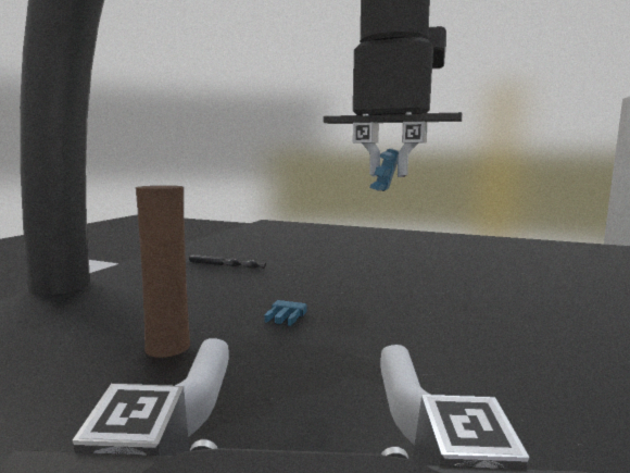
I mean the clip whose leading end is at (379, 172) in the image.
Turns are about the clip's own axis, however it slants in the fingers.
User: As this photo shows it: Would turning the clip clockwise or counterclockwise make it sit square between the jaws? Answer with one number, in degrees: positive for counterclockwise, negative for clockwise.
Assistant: 17

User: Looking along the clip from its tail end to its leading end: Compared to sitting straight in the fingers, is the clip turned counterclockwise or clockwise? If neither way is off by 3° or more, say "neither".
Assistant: Counterclockwise
